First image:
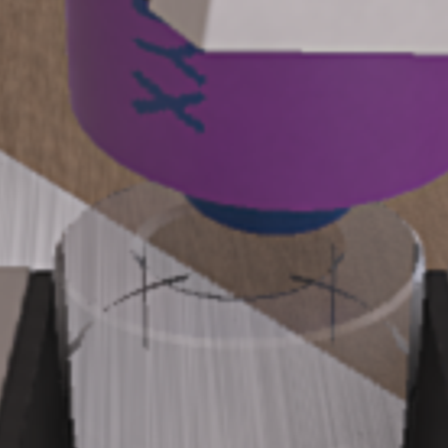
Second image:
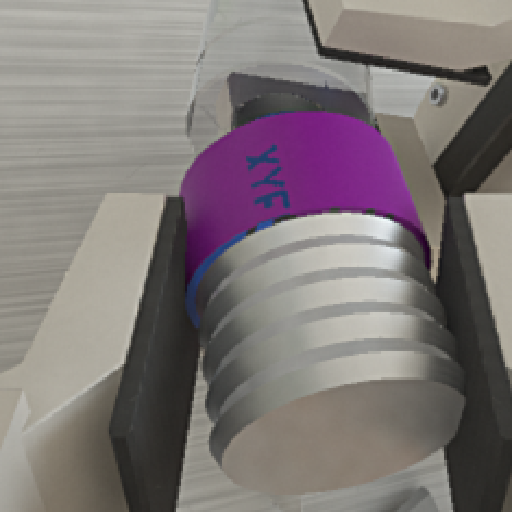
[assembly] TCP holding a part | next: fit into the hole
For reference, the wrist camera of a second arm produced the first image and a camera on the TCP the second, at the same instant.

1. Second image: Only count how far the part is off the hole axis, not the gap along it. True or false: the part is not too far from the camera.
True

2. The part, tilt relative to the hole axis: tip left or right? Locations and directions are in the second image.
Left

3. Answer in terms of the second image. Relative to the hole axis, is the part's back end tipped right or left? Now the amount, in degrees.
11 degrees right

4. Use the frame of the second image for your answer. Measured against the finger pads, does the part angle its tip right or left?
Left

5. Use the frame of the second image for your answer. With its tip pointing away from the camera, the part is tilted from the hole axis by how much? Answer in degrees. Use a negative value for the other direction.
-1
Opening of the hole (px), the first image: [239, 241]
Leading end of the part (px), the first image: [269, 179]
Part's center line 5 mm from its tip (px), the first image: [273, 118]
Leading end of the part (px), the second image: [280, 146]
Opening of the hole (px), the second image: [280, 134]
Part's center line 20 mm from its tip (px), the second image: [310, 279]
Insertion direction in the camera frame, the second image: [0.01, -0.65, 0.76]
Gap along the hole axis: 4.4 mm
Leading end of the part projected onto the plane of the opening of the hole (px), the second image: [281, 122]
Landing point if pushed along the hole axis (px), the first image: [268, 236]

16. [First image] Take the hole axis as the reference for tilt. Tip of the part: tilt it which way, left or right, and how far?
3° to the right

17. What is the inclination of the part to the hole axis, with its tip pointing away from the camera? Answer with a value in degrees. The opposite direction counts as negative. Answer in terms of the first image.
11

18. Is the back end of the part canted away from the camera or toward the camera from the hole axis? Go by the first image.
Toward
